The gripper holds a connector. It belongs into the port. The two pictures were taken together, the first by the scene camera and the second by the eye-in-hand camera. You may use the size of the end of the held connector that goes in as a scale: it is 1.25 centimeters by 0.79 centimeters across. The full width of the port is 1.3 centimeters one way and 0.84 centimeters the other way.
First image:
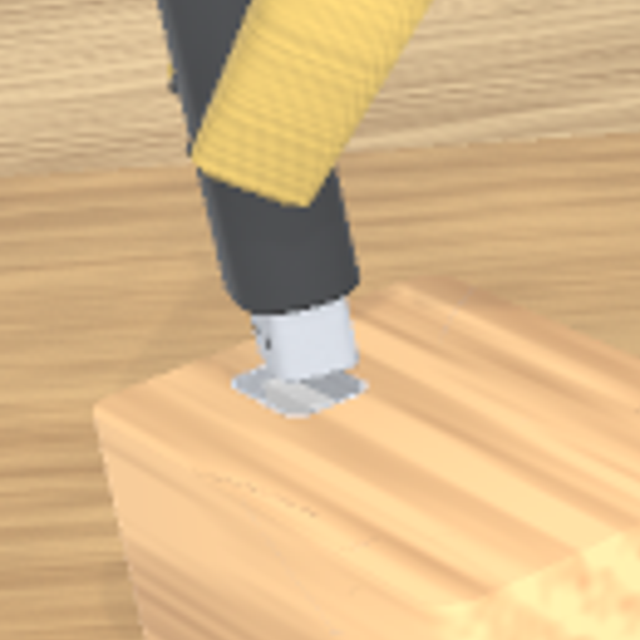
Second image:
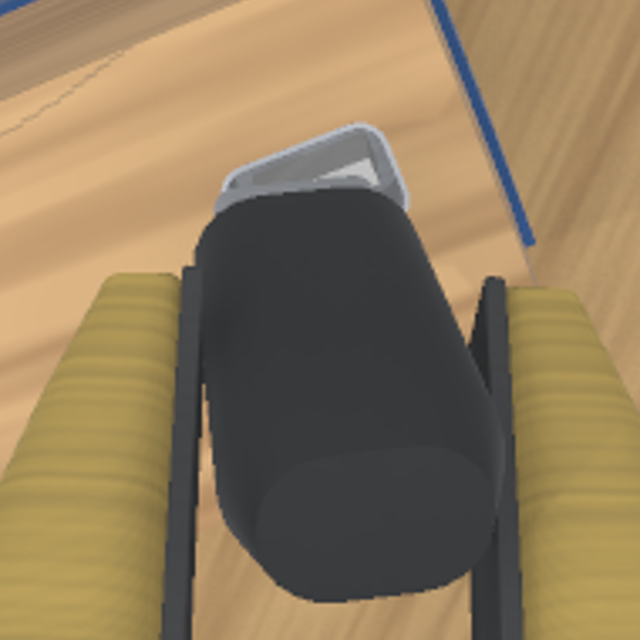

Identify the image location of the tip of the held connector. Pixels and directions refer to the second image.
(296, 228)
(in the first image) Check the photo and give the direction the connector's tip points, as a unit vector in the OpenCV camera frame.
[0.13, 0.91, 0.39]
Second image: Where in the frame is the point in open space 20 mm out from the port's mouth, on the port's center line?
(321, 304)
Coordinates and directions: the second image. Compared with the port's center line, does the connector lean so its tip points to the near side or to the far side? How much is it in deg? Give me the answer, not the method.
1.1° to the far side
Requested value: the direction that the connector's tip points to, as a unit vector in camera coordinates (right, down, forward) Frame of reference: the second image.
[-0.10, -0.42, 0.90]
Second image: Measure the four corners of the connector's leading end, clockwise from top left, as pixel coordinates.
(211, 189), (373, 172), (379, 266), (221, 284)
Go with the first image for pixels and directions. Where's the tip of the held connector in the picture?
(309, 358)
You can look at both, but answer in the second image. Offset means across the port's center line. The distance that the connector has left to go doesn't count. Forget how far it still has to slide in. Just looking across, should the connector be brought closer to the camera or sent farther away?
closer
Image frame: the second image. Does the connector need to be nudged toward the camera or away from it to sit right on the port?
Toward it
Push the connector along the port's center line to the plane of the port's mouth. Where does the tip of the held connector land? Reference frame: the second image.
(296, 213)
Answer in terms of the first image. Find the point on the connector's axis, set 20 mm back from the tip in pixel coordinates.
(265, 163)
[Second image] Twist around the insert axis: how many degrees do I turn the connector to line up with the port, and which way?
17.9°, counterclockwise
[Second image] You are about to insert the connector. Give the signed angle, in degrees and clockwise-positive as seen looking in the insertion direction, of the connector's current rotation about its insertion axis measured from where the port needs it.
+17.9°
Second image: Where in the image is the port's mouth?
(315, 197)
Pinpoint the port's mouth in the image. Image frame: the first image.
(298, 385)
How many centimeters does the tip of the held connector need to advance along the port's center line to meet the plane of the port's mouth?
0.31 cm
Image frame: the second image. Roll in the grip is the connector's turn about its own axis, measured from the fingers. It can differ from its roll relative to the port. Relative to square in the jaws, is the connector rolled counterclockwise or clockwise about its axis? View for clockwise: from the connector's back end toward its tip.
Counterclockwise
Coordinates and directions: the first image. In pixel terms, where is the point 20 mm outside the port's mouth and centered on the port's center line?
(261, 195)
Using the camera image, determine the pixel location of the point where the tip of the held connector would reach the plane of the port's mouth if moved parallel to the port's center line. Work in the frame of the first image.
(315, 387)
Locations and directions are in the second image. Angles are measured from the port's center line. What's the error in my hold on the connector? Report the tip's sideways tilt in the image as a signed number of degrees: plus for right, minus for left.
-5.0°
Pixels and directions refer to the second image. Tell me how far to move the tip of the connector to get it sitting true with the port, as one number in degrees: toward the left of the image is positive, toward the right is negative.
-5.0°
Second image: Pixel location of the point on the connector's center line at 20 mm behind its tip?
(325, 336)
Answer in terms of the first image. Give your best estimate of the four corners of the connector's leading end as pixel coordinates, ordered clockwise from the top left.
(256, 351), (333, 331), (364, 366), (284, 387)
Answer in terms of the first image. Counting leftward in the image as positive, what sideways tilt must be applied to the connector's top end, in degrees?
-1.7°
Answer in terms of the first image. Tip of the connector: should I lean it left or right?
Left.
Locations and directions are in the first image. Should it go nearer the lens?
No
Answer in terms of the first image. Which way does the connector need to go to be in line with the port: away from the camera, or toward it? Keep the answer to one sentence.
It needs to go away from the camera.
